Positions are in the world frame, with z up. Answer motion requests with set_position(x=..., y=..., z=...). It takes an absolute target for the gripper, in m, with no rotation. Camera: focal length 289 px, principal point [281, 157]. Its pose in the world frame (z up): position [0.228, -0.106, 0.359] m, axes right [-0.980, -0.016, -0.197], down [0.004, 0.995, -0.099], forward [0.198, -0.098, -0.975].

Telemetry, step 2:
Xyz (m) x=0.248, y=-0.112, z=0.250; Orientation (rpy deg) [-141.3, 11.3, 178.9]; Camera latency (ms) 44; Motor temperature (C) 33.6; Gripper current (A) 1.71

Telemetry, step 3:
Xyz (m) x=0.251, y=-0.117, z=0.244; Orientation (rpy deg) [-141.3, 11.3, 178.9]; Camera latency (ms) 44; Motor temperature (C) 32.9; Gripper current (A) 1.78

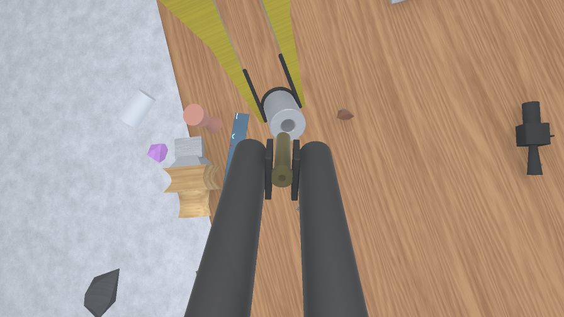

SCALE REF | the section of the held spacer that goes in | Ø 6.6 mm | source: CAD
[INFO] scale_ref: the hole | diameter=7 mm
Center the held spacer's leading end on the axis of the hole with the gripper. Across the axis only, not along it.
set_position(x=0.247, y=-0.118, z=0.243)
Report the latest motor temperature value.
32.9 C
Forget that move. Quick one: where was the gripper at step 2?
x=0.248, y=-0.112, z=0.250
